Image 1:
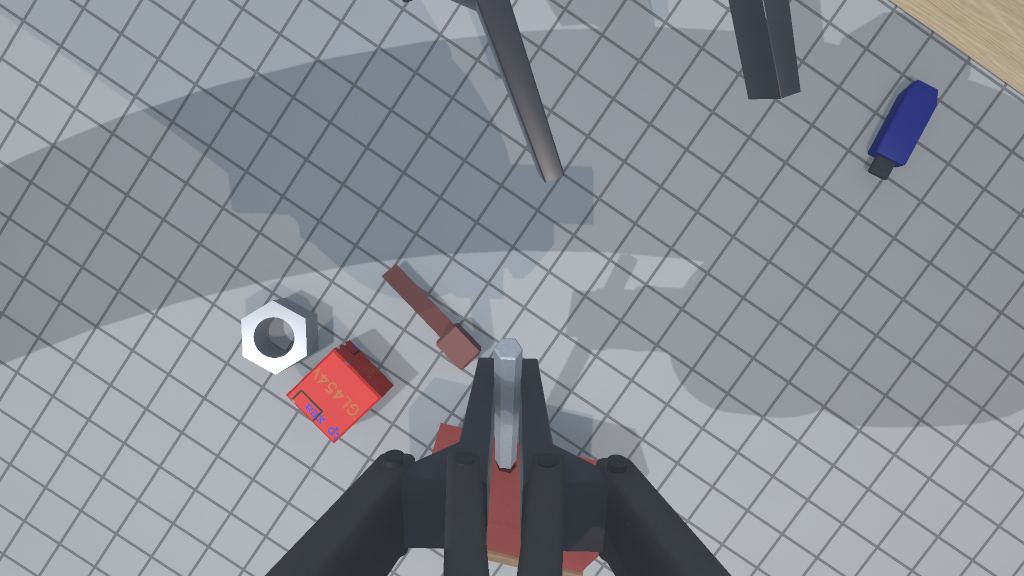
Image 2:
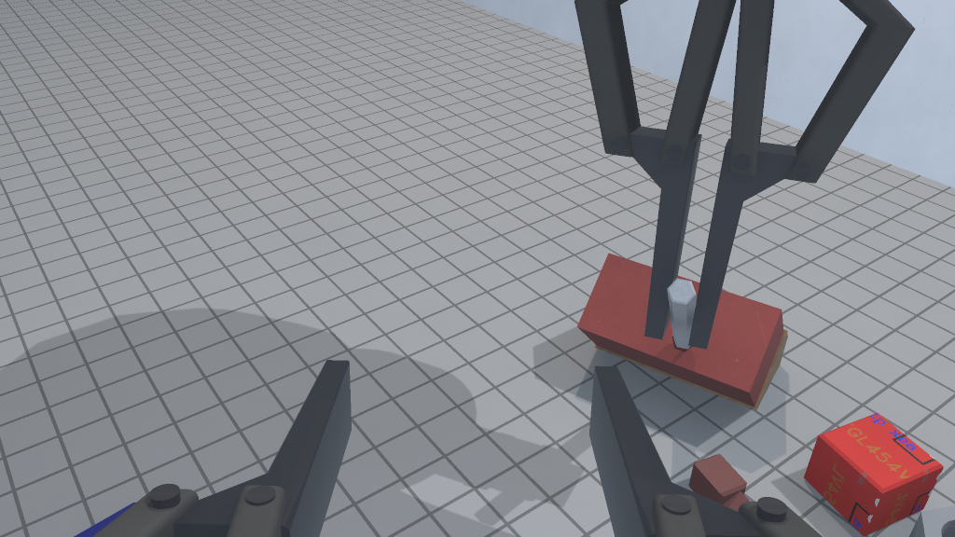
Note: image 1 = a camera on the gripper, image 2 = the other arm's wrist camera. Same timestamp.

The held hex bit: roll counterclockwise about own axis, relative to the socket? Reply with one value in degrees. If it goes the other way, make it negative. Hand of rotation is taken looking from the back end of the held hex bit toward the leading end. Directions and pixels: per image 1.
9.8

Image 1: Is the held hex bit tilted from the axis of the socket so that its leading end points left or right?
Right

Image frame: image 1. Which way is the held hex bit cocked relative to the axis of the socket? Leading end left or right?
Right

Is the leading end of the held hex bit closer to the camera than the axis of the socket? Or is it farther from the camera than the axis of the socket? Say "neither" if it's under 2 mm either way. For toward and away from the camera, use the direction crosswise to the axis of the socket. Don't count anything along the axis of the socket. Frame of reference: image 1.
neither
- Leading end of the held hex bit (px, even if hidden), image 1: (505, 459)
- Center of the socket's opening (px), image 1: (506, 462)
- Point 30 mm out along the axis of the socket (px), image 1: (519, 428)
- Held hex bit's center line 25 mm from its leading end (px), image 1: (506, 429)
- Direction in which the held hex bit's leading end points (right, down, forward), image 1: [-0.02, 0.63, 0.78]
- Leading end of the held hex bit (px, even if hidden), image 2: (684, 339)
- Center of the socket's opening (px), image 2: (683, 340)
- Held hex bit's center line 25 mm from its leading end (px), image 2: (683, 325)
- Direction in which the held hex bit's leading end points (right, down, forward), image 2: [0.26, 0.26, 0.93]
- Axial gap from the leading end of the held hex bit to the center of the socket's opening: 2.8 mm
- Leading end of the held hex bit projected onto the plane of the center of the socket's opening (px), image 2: (685, 341)
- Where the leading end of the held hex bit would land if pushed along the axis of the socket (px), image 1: (504, 462)
